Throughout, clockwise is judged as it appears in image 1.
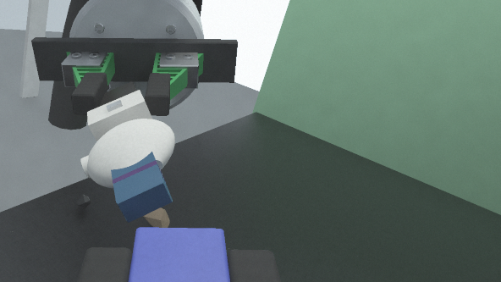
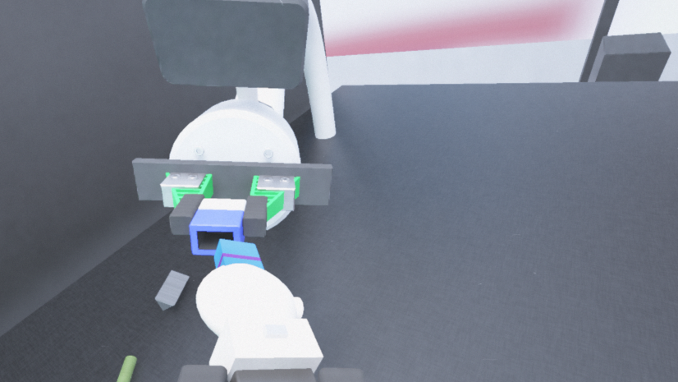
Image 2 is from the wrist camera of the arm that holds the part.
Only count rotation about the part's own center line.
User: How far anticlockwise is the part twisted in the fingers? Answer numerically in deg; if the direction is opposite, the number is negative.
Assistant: 19
